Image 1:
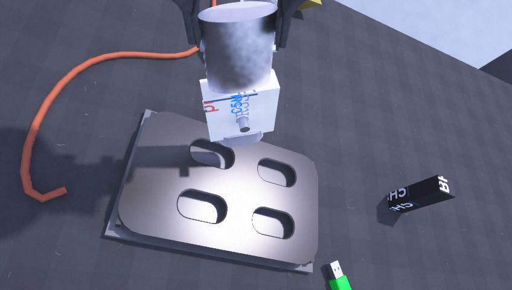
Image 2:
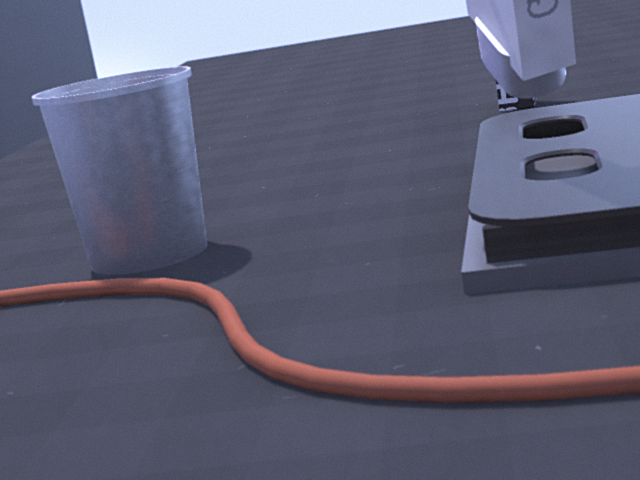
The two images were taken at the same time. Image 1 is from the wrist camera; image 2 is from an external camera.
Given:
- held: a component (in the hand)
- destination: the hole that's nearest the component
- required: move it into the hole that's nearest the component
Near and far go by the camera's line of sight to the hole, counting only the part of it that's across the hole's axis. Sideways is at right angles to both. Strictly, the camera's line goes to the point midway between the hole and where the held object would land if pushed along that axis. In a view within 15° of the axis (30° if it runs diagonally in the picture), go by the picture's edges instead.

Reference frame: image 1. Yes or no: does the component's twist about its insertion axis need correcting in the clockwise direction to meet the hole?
Yes
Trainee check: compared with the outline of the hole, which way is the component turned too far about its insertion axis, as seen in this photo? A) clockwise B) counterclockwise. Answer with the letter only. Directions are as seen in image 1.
B
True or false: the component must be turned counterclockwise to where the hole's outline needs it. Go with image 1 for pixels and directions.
False
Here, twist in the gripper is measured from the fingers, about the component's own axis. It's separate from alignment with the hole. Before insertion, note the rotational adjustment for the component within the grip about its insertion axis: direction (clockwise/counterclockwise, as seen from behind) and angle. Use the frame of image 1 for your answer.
Clockwise, 14°
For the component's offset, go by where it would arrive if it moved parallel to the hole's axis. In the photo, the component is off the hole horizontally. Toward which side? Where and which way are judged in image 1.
The right side
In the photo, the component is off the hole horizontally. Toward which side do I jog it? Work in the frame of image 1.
The left side
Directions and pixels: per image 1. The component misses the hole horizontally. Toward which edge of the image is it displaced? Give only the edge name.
right
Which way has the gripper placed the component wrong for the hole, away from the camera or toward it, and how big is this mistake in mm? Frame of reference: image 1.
Away from the camera, 11.1 mm.
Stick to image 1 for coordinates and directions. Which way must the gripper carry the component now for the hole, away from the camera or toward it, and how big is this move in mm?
Toward the camera, 11.1 mm.
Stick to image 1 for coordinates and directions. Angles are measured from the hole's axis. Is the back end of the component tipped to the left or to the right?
left
